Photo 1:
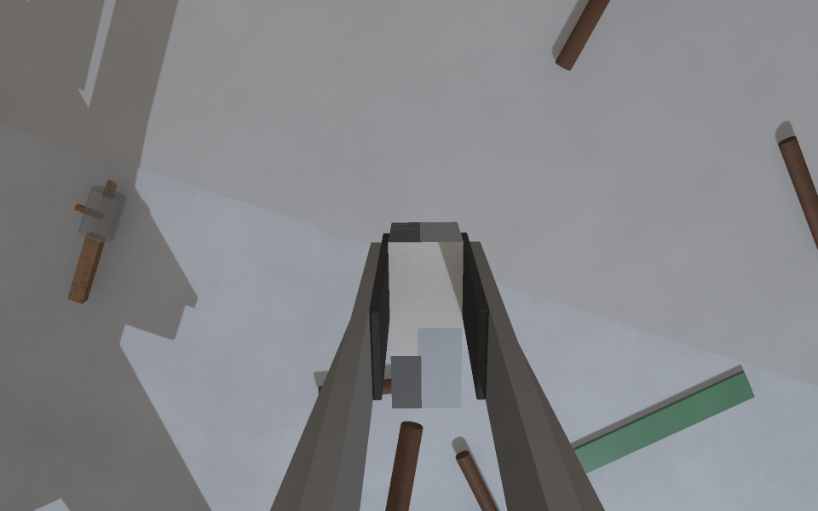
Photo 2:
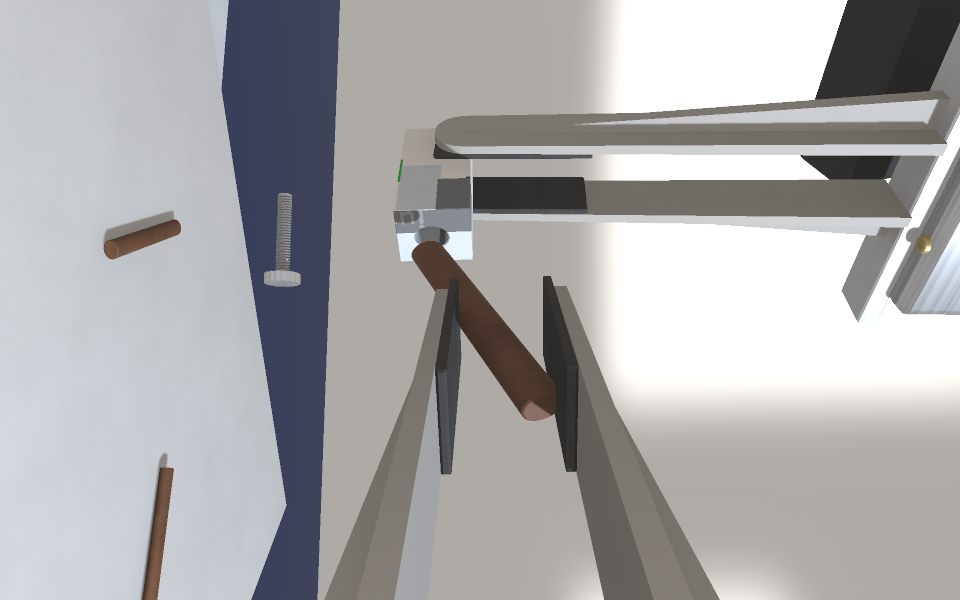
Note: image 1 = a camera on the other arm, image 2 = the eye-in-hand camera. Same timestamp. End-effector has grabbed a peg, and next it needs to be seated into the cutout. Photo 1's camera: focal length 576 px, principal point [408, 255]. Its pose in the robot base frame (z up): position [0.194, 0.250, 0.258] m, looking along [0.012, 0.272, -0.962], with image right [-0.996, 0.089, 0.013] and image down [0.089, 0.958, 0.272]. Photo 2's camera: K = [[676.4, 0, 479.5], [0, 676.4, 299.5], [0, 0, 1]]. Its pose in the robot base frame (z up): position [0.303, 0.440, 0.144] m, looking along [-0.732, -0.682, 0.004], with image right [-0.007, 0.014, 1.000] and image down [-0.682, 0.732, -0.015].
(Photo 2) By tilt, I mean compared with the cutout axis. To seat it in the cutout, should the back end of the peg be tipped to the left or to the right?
left

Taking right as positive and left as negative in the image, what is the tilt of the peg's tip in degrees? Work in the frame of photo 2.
-20.1°

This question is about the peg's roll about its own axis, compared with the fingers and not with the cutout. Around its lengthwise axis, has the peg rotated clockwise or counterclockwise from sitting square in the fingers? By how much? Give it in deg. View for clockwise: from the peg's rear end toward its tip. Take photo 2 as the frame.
counterclockwise, 2.3°

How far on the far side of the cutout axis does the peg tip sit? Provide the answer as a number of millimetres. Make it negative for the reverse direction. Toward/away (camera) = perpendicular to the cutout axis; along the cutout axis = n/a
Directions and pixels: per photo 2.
-3.8

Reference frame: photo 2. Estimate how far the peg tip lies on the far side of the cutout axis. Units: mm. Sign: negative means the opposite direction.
-3.8

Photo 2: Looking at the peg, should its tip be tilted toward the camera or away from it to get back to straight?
toward

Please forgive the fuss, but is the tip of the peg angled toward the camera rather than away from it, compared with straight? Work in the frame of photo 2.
No
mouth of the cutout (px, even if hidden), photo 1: [427, 387]
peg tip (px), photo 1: [412, 424]
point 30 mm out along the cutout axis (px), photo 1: [428, 492]
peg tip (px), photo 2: [427, 251]
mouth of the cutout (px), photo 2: [431, 237]
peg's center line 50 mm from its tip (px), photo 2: [520, 375]
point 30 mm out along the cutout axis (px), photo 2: [424, 325]
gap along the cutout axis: 10.2 mm
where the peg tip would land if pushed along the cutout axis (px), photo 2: [429, 224]
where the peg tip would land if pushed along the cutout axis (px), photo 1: [411, 386]
